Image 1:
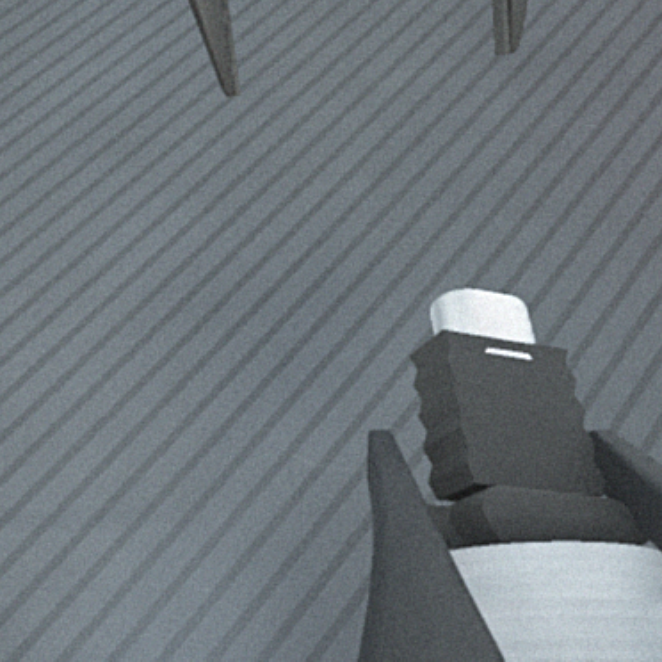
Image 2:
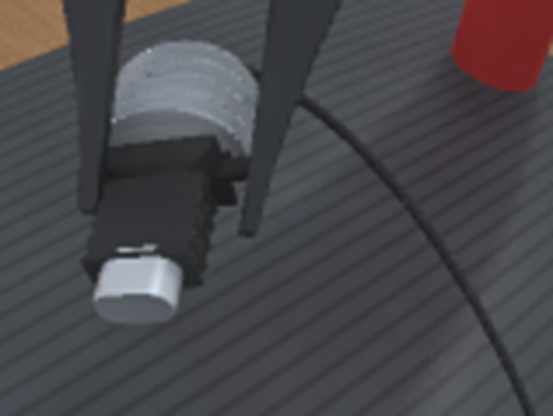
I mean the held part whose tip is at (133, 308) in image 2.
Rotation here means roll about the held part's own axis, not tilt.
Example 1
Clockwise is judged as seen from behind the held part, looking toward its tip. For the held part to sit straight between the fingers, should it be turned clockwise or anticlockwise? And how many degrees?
anticlockwise, 18.2°
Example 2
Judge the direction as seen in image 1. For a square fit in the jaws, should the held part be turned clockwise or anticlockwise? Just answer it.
anticlockwise
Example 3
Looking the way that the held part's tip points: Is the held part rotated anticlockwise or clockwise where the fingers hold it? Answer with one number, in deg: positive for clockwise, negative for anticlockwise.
18.2
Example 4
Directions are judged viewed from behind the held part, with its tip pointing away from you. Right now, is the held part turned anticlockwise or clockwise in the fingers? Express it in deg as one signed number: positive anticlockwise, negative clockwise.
-18.2
